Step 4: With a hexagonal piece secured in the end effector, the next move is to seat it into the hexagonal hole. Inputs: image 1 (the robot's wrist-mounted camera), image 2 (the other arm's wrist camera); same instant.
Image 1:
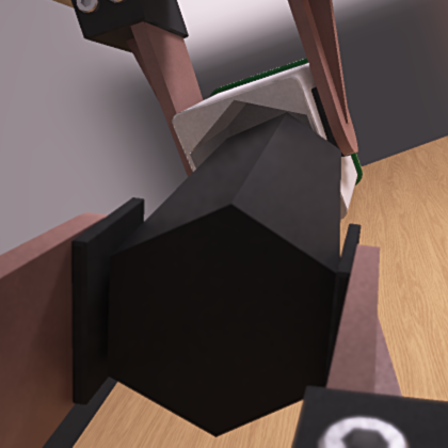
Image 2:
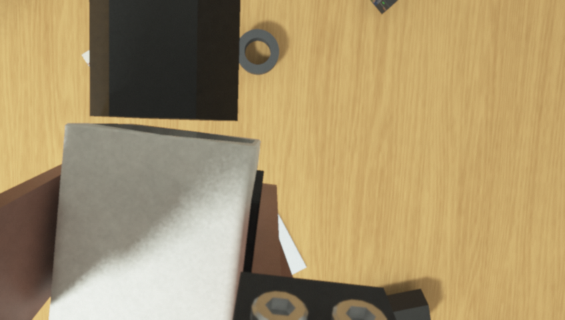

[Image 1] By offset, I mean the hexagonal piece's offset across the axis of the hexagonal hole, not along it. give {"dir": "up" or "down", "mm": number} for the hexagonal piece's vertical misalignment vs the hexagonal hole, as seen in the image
{"dir": "down", "mm": 2}
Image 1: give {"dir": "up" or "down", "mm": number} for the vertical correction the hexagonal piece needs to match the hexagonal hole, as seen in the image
{"dir": "up", "mm": 2}
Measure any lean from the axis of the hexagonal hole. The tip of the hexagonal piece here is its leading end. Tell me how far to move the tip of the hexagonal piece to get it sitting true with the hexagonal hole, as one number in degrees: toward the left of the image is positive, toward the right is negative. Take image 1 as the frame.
-5°
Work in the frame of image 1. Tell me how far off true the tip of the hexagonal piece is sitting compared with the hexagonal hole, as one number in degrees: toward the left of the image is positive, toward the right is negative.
5°
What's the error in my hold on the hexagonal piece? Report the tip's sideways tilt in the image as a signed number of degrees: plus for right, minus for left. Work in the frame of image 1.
-5°
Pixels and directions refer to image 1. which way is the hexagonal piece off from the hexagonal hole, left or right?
right
